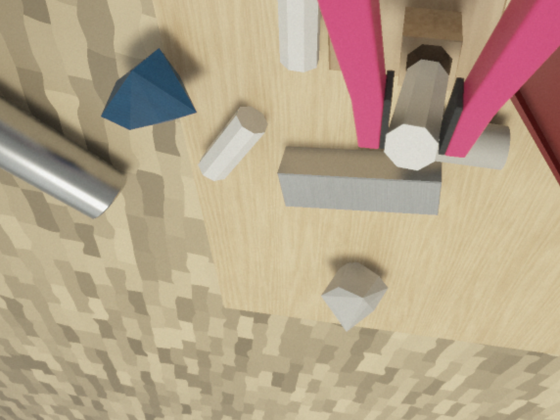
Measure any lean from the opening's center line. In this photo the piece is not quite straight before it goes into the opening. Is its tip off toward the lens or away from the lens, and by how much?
Away from the lens, 9°
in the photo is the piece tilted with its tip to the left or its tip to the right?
right
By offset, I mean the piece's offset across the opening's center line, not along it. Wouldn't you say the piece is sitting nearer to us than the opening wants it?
No
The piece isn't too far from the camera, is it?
Yes, it is.
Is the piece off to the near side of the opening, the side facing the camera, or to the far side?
far
